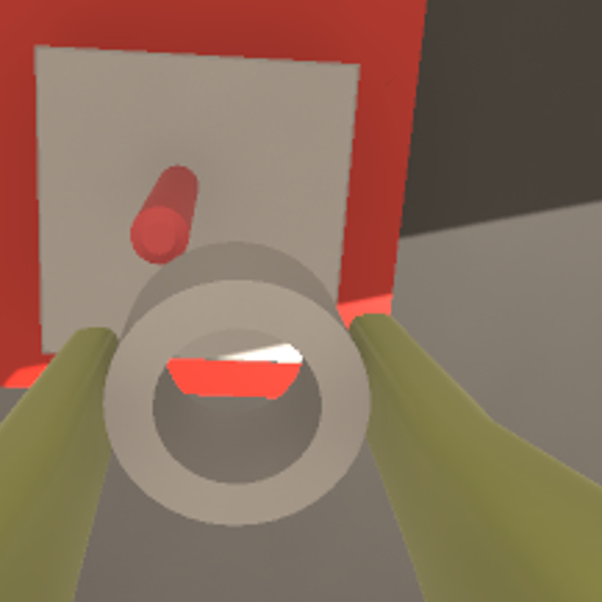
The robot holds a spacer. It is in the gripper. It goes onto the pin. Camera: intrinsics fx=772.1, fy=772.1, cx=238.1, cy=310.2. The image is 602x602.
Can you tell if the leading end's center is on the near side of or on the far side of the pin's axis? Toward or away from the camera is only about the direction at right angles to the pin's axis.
far side
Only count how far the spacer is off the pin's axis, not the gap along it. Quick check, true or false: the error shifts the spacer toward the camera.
False
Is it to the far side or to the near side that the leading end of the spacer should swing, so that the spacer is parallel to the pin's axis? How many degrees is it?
0°
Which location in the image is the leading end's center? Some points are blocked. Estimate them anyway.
(234, 348)
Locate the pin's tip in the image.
(158, 238)
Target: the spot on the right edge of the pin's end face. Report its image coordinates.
(174, 240)
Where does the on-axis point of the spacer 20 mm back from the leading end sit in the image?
(237, 406)
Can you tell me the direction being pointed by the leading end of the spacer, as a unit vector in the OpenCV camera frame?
[-0.02, -0.29, 0.96]
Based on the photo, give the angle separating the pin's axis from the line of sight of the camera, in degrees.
13°
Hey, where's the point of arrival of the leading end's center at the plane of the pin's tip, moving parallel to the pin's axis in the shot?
(233, 335)
